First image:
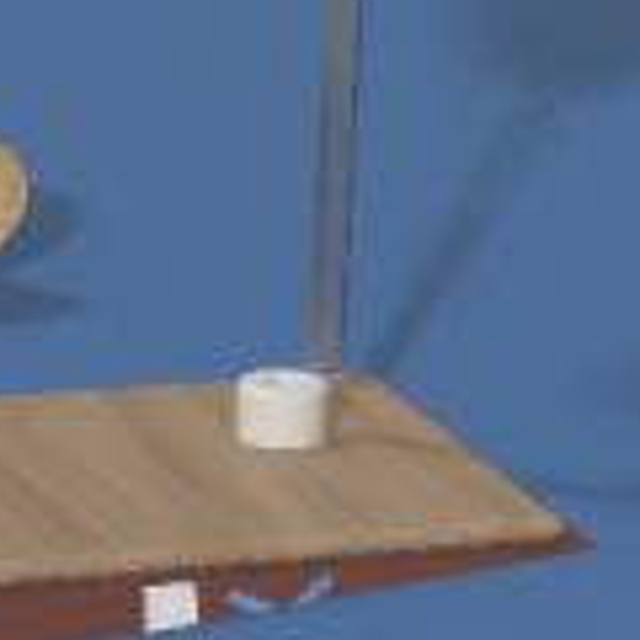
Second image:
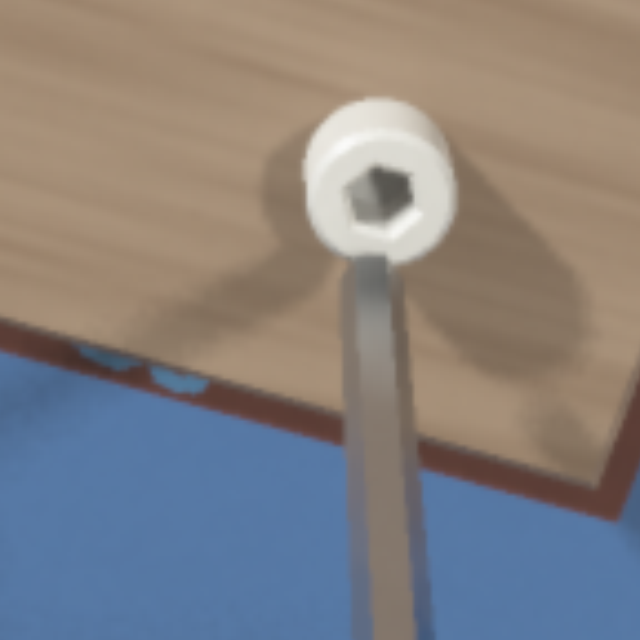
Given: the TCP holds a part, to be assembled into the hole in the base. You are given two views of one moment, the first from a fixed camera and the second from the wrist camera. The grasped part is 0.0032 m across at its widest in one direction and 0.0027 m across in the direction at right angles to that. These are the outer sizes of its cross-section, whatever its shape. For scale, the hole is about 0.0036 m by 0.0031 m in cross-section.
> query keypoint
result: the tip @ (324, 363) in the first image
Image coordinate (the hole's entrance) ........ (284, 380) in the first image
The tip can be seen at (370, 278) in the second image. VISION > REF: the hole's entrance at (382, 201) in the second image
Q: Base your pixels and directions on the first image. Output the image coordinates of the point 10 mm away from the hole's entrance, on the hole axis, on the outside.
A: (289, 264)
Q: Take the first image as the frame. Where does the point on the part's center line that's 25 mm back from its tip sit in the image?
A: (340, 73)
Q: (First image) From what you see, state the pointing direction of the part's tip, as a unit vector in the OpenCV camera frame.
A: [-0.10, 0.97, 0.24]
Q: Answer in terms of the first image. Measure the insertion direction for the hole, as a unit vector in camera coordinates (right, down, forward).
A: [-0.09, 0.97, 0.22]
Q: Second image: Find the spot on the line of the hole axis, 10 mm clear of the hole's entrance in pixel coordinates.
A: (392, 280)
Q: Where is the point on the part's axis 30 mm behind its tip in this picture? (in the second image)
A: (389, 567)
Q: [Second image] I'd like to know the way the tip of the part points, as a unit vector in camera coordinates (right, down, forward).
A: [-0.04, -0.27, 0.96]
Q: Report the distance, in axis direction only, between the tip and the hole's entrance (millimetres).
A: 1.1 mm
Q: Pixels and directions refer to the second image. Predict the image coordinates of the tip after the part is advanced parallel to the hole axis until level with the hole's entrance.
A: (370, 270)
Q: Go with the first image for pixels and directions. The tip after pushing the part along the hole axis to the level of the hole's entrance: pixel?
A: (324, 375)
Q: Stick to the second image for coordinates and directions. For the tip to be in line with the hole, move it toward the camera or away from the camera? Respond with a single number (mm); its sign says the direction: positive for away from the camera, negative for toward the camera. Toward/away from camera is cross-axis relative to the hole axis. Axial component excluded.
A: -3.6
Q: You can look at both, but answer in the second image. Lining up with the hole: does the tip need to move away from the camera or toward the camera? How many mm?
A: toward, 3.6 mm
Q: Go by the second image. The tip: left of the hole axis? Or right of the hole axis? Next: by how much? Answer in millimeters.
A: left, 1.0 mm
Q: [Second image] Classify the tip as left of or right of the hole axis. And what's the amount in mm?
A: left, 1.0 mm
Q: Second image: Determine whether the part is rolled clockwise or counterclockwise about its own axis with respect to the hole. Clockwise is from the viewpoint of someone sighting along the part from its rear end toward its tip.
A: counterclockwise
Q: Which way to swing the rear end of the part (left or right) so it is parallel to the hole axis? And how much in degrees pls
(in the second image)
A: right, 1°
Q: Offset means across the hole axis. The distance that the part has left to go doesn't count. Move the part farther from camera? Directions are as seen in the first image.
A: No
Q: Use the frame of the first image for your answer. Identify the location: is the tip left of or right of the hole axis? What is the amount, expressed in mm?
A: right, 3.2 mm
